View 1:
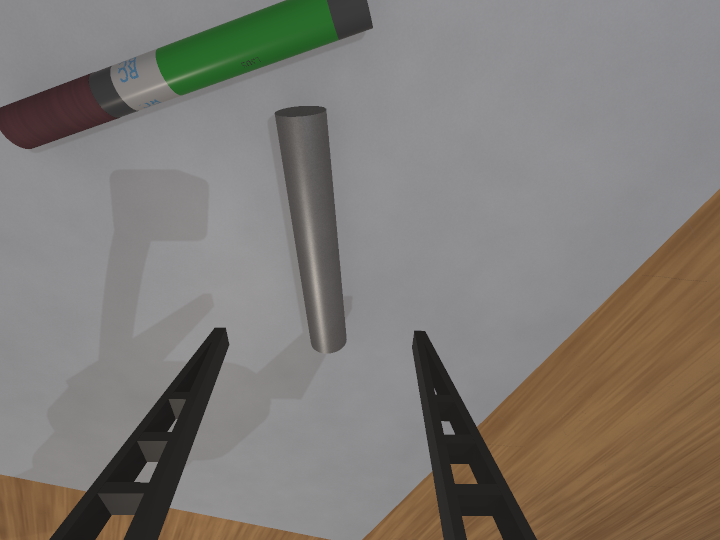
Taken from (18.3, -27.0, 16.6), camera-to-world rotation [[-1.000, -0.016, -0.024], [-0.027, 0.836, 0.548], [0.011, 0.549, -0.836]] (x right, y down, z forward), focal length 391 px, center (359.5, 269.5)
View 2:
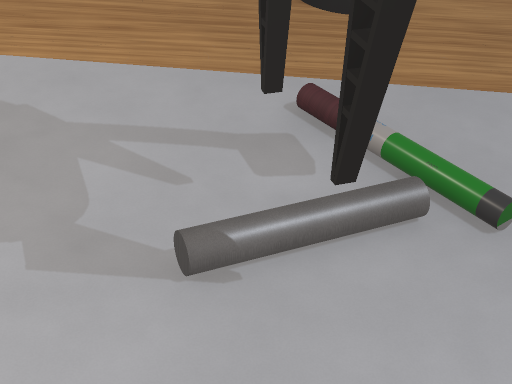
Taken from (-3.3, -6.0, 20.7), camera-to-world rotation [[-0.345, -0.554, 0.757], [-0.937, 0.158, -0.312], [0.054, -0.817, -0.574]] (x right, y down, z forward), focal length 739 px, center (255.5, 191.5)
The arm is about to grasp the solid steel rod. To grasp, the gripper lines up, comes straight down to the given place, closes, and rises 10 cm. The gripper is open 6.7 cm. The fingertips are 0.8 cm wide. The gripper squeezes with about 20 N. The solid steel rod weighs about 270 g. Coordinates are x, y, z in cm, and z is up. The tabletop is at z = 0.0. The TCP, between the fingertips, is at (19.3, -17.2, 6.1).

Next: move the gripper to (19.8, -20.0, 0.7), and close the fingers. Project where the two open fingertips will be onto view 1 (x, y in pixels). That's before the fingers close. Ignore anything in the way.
(239, 203) and (393, 207)

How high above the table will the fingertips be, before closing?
0.7 cm

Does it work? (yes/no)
yes

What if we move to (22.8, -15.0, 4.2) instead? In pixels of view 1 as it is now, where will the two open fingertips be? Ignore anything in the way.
(164, 342) and (322, 345)

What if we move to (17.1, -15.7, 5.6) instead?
(292, 356) and (463, 358)

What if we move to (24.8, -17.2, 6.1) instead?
(71, 334) and (260, 337)

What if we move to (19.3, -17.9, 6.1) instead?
(224, 321) and (415, 324)

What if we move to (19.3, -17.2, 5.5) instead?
(232, 325) and (411, 327)

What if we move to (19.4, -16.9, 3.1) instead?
(245, 292) and (402, 295)

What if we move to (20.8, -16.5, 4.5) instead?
(202, 321) and (369, 324)
